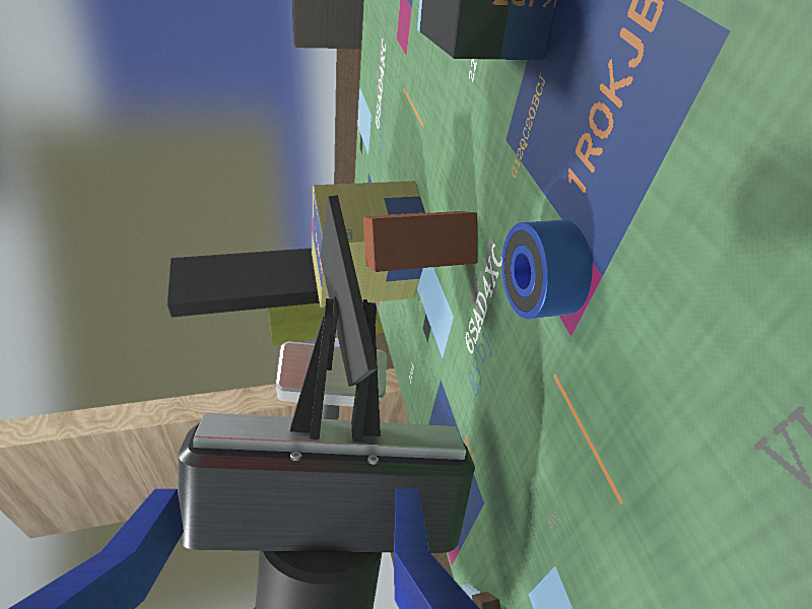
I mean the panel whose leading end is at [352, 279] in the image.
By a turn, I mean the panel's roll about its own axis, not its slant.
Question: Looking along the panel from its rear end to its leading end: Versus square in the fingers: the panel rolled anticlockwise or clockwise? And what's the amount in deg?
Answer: clockwise, 17 degrees
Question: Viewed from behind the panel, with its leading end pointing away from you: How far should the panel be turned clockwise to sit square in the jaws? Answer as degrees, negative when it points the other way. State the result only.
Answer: -17
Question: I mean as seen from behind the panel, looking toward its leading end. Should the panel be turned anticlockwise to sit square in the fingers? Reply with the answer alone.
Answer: yes
